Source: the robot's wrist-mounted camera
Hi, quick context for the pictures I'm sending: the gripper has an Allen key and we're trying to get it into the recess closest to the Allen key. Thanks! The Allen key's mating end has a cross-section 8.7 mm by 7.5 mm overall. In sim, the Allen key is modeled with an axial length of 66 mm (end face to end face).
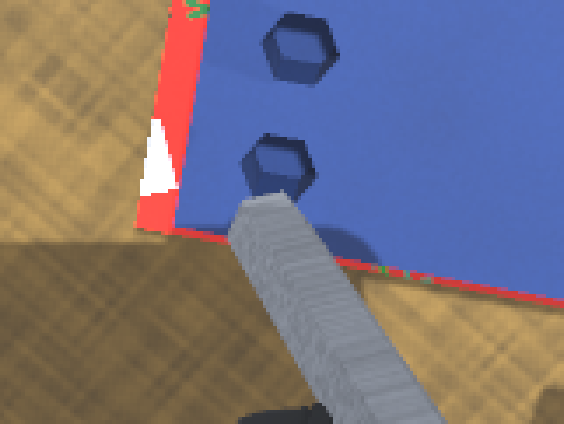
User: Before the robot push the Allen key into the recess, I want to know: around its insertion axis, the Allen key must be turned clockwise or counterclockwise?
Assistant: Clockwise
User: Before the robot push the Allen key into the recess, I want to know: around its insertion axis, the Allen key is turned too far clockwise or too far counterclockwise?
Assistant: Too far counterclockwise
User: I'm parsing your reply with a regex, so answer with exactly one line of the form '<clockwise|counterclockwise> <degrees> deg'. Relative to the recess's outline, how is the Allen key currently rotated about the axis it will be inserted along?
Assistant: counterclockwise 17 deg
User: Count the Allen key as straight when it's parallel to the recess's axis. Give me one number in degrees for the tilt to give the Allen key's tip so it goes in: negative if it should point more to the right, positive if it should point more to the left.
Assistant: -19°
